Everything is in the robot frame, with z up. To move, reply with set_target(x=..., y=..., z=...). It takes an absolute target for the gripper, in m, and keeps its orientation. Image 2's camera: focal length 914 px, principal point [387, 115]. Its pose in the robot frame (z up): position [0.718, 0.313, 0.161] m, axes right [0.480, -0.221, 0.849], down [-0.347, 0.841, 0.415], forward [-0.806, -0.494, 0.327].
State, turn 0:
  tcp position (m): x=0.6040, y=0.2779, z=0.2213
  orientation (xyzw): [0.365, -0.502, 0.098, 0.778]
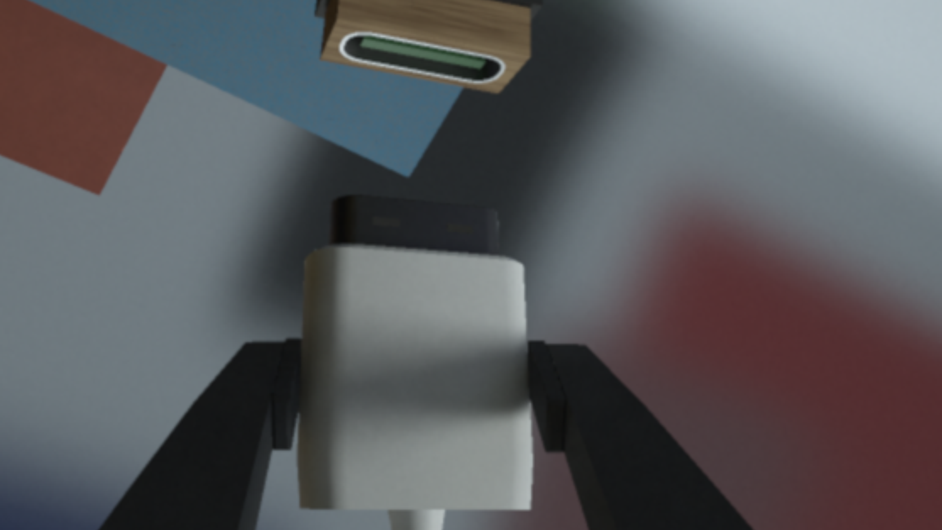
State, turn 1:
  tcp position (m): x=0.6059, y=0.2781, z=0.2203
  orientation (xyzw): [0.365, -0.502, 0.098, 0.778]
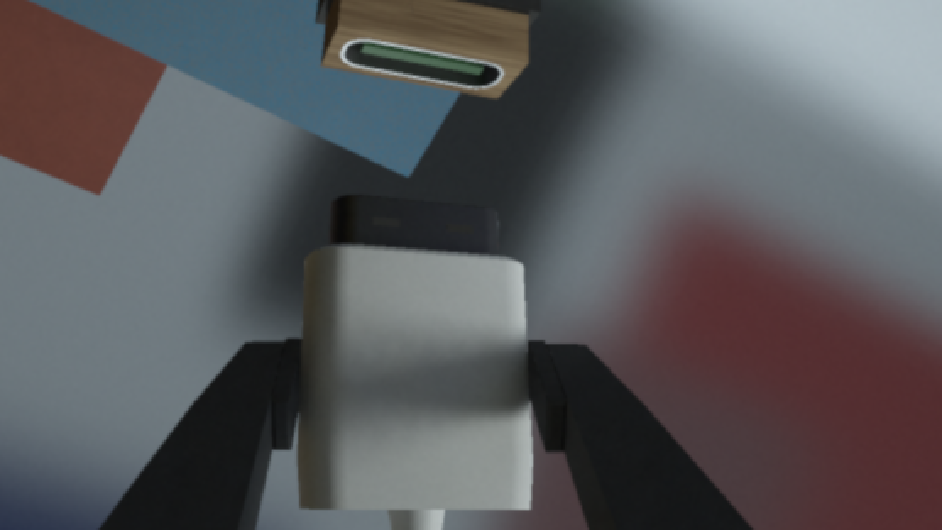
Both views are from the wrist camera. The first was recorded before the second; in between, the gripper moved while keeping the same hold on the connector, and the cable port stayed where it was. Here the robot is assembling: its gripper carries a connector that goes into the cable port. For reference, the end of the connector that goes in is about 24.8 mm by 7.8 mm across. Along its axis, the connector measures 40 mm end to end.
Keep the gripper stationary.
set_target(x=0.6059, y=0.2781, z=0.2203)
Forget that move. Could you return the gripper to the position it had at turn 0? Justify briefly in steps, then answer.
Now at x=0.6059, y=0.2781, z=0.2203
Move by x=-0.0019, y=-0.0002, z=0.0010
x: 0.6059 - 0.0019 = 0.6040
y: 0.2781 - 0.0002 = 0.2779
z: 0.2203 + 0.0010 = 0.2213
=> set_target(x=0.6040, y=0.2779, z=0.2213)
